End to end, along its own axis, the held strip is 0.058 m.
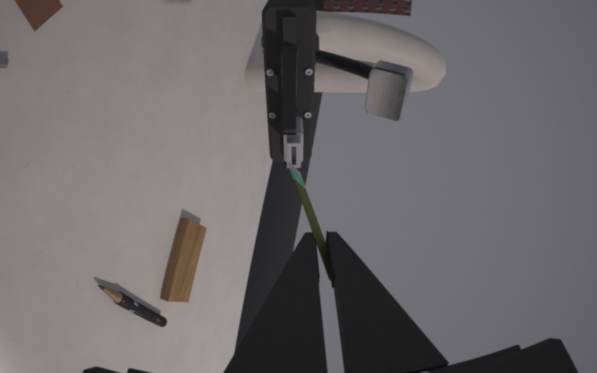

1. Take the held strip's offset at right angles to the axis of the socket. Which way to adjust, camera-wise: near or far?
Far.
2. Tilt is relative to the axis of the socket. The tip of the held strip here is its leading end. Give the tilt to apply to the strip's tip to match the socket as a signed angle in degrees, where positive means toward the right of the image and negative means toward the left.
+14°
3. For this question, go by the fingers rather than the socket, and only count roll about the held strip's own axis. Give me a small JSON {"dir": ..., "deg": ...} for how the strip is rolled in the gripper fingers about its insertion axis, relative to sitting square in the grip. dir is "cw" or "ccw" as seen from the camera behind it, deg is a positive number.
{"dir": "ccw", "deg": 30}
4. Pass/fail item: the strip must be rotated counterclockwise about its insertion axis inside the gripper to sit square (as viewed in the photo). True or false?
False
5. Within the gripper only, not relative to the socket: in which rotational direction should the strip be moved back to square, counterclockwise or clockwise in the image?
Clockwise
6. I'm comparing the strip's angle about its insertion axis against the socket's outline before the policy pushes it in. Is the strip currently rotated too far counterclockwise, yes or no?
Yes.
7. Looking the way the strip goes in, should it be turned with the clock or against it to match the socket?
With it
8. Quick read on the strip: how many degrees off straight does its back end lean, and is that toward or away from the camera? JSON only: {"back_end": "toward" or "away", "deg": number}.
{"back_end": "away", "deg": 9}
